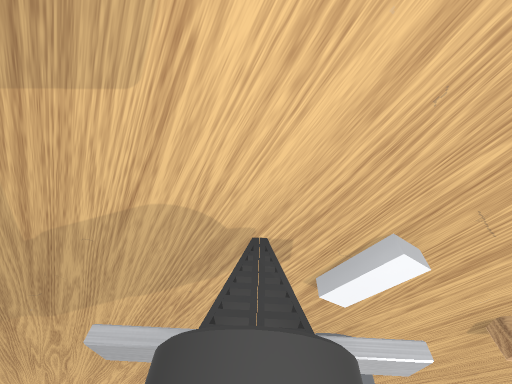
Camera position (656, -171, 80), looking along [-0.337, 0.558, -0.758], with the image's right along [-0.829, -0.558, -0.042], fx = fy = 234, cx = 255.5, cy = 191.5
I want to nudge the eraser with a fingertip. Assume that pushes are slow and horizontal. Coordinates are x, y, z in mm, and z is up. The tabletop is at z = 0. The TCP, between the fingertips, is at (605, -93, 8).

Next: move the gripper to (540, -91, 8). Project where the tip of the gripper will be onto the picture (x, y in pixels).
(348, 283)

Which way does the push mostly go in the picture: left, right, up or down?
right

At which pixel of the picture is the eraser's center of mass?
(366, 274)

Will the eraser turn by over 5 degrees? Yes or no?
Yes

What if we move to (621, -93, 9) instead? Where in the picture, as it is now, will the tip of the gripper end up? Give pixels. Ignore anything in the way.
(232, 228)

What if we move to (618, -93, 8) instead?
(237, 230)
